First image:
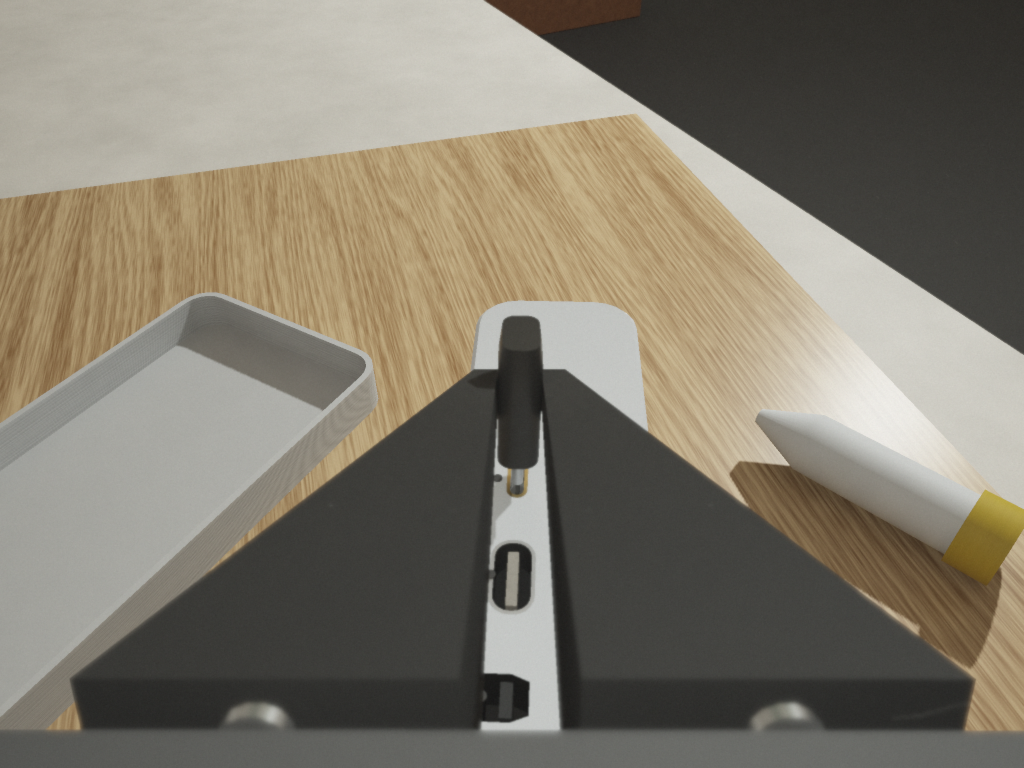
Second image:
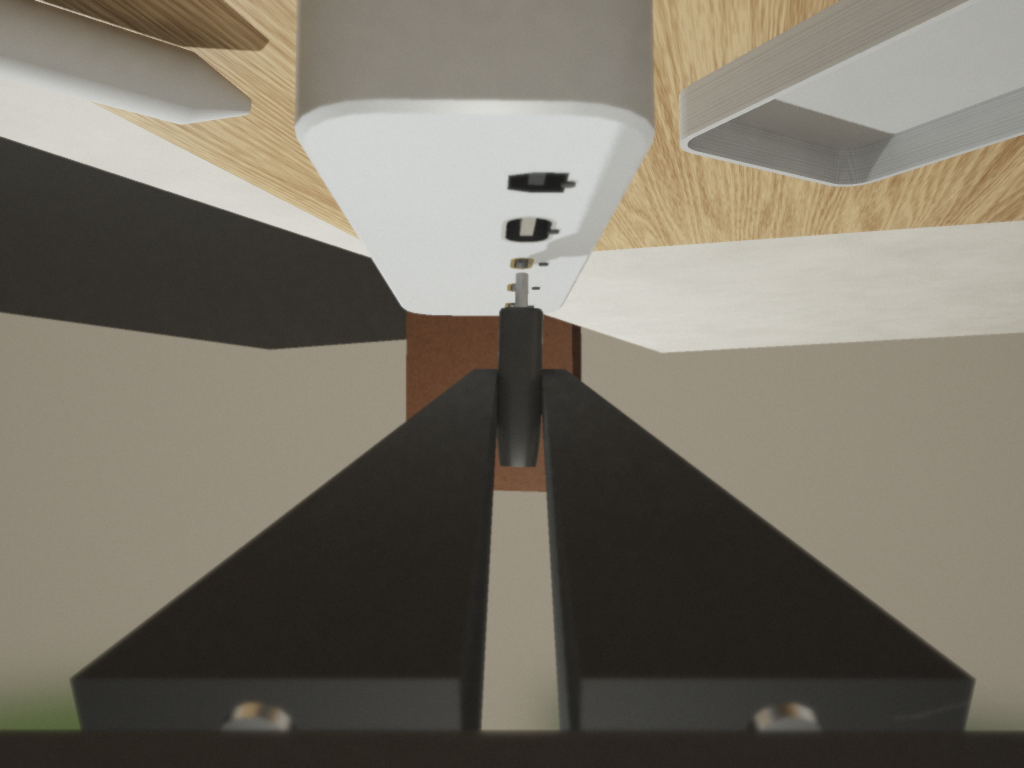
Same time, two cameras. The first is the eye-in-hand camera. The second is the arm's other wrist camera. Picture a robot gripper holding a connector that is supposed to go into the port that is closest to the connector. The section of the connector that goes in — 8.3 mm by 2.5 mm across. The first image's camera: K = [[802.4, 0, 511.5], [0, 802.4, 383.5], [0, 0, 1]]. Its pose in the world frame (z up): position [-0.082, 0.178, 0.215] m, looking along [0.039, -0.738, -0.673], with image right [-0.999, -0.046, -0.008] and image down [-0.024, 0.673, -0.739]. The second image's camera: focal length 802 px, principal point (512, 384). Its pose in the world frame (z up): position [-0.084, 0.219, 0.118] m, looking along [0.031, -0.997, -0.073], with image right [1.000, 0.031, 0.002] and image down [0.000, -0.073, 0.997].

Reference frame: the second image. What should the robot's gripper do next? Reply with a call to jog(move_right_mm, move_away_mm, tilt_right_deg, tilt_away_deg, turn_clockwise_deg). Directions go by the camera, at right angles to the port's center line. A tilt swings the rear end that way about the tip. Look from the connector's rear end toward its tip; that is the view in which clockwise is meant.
jog(-0.1, 0.0, 1, -2, 2)
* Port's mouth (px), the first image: (517, 479)
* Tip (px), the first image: (517, 471)
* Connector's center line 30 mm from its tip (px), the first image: (520, 362)
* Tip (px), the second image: (522, 275)
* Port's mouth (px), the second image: (521, 263)
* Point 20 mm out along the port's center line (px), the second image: (522, 364)
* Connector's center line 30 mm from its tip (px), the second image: (518, 428)
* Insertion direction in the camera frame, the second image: [0.00, -1.00, 0.07]
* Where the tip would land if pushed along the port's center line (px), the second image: (522, 263)
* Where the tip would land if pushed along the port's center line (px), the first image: (517, 479)
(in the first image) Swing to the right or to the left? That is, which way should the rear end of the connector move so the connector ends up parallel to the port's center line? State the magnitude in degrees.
Left, 1.4°
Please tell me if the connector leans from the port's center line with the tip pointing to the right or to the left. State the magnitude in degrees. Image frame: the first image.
Left, 1.4°
